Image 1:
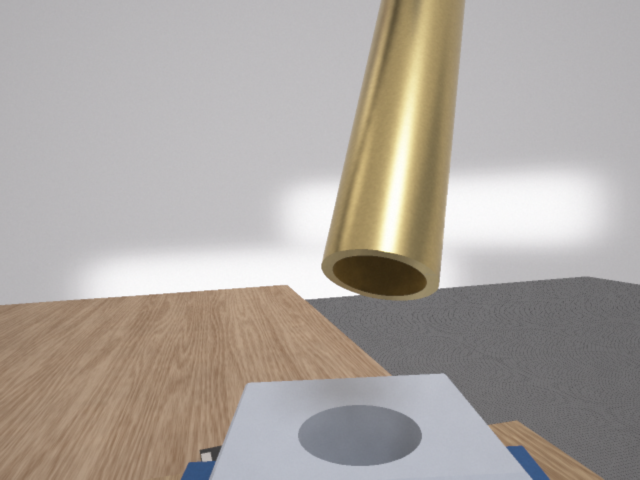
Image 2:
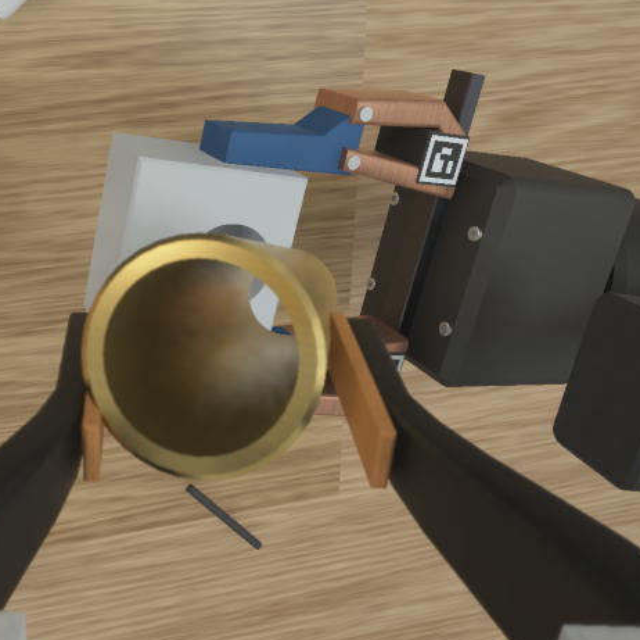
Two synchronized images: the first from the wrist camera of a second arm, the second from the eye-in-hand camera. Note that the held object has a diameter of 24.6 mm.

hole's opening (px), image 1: (359, 431)
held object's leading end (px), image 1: (378, 277)
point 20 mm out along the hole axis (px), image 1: (355, 341)
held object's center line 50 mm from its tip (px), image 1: (406, 101)
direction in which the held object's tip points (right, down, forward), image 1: [-0.20, 0.87, -0.45]
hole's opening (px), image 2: (228, 267)
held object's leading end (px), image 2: (287, 296)
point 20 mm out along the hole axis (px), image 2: (252, 292)
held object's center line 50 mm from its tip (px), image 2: (270, 308)
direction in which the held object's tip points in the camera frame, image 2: [0.25, 0.01, 0.97]
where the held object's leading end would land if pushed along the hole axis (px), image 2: (241, 252)
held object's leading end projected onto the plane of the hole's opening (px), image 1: (384, 437)
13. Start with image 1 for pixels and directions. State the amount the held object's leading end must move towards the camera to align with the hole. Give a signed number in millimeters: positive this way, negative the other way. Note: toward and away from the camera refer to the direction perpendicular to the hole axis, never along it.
-2.6
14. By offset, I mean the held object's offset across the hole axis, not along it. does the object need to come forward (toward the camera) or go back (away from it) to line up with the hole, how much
back, 2.6 mm
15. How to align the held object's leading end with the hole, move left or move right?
left
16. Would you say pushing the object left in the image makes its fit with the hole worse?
No
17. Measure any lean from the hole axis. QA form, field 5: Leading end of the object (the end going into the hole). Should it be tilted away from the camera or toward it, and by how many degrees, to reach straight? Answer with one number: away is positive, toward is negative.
32°
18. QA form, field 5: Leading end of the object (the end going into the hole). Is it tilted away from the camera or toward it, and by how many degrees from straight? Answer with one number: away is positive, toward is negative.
-32°
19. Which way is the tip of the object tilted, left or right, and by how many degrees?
Left, 11 degrees
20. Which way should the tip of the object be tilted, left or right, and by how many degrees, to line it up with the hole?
Right, 11 degrees
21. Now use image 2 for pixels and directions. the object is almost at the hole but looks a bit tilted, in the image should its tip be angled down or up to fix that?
its tip should be angled up.
